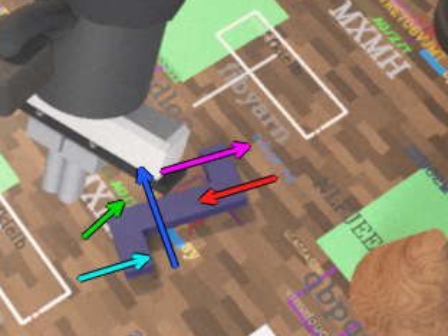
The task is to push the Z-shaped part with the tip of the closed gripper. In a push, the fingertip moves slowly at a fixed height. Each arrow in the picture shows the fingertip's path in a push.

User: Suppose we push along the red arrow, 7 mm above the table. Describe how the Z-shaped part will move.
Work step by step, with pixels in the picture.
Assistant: The push goes from [274, 178] to [202, 199].
In the picture, it goes mostly left.
The center of mass is at [176, 209].
The push's line passes through the center of mass.
Pushing left, through the center of mass, slides it with almost no turn.
Answer: It slides along with almost no turn.
